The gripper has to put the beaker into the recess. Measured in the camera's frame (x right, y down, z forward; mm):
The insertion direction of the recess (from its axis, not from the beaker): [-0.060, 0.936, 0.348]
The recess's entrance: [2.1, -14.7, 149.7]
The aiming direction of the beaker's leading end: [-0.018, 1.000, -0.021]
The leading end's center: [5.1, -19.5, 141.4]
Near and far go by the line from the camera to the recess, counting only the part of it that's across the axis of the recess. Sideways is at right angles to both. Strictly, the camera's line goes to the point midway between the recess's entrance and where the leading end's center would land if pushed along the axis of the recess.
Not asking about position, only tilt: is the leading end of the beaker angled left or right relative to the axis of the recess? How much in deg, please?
3° right

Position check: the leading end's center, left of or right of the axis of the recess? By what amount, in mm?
2.8 mm right

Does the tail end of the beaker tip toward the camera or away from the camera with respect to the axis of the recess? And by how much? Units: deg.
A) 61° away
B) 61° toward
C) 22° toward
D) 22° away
D

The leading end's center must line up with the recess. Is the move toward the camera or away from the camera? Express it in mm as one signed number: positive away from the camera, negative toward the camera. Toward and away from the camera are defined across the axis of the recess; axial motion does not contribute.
6.0
